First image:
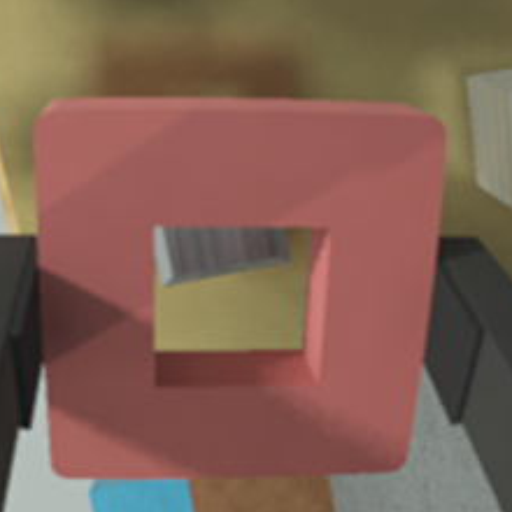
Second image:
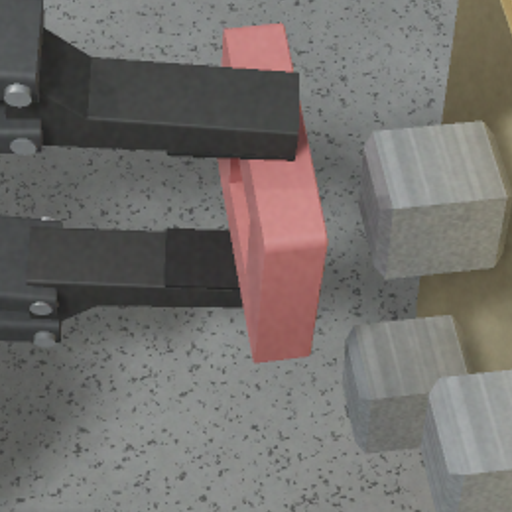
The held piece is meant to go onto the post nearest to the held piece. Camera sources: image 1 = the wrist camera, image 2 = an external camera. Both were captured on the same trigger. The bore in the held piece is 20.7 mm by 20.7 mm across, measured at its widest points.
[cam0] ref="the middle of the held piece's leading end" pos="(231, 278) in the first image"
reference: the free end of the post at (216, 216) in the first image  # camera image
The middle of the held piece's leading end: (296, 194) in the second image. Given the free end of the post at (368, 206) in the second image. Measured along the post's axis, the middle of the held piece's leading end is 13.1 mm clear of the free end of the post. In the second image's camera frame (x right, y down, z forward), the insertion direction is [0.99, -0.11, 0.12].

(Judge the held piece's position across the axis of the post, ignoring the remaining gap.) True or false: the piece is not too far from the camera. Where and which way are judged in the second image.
False
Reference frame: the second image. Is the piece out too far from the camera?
Yes
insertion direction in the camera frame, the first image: [-0.01, -0.37, 0.93]
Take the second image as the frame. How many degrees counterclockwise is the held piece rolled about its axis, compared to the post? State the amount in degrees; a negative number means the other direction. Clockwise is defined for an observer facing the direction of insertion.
-12
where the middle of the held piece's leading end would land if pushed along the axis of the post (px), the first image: (222, 248)
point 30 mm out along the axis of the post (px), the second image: (213, 222)
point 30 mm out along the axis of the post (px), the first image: (238, 290)
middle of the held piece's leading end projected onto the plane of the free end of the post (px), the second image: (363, 187)
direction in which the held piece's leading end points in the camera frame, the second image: [0.99, -0.12, 0.12]
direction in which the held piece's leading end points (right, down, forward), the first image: [-0.01, -0.36, 0.93]
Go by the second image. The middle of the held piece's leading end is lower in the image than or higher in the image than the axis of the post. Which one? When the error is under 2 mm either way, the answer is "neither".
higher
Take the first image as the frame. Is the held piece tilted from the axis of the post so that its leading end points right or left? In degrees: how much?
1 degree left
